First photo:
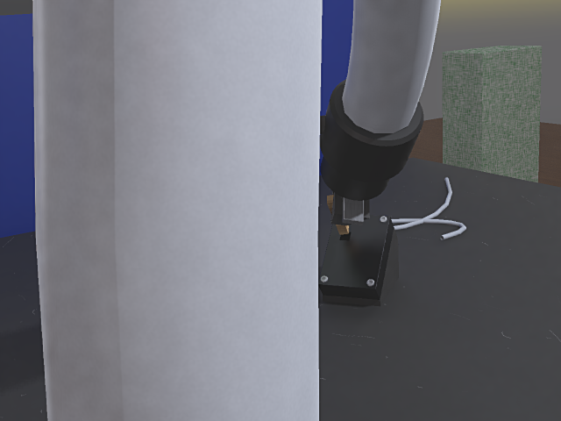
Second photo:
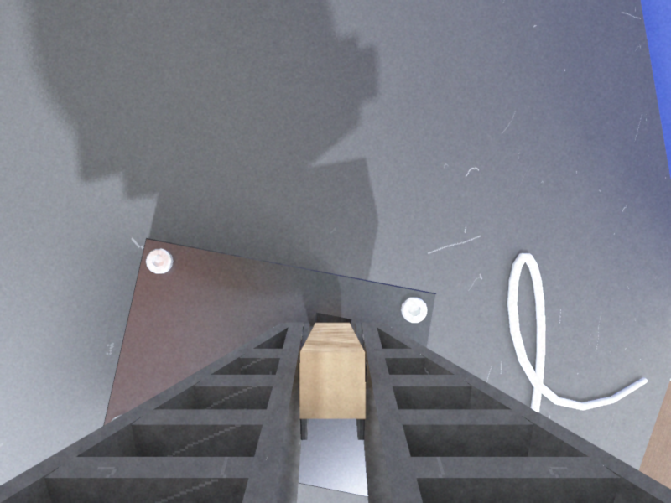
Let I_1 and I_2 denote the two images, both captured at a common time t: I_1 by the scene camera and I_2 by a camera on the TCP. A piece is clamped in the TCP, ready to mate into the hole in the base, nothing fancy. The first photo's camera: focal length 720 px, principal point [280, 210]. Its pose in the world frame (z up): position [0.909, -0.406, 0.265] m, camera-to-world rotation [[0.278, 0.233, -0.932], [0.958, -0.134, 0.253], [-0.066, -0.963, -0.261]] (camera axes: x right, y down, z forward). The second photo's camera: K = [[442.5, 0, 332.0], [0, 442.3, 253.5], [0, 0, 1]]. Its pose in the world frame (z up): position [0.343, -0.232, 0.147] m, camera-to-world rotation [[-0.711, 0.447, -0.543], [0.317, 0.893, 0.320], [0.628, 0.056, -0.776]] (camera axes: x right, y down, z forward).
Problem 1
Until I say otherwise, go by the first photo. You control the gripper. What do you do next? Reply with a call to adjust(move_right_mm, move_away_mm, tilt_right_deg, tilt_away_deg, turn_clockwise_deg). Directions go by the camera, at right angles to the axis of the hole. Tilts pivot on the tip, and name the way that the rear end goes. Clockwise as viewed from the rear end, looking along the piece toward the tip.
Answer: adjust(-1.0, -0.2, 0, 0, 11)
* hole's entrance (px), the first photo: [345, 236]
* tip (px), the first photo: [344, 230]
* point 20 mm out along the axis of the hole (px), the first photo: [340, 224]
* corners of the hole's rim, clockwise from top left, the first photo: [341, 231], [351, 232], [349, 240], [339, 240]
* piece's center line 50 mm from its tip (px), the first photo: [332, 199]
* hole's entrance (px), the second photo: [330, 333]
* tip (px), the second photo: [332, 340]
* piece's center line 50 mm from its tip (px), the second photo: [332, 382]
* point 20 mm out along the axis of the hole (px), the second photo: [330, 342]
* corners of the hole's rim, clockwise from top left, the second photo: [316, 312], [351, 319], [345, 355], [309, 348]
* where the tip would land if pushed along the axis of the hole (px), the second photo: [332, 336]
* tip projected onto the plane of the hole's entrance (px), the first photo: [346, 235]
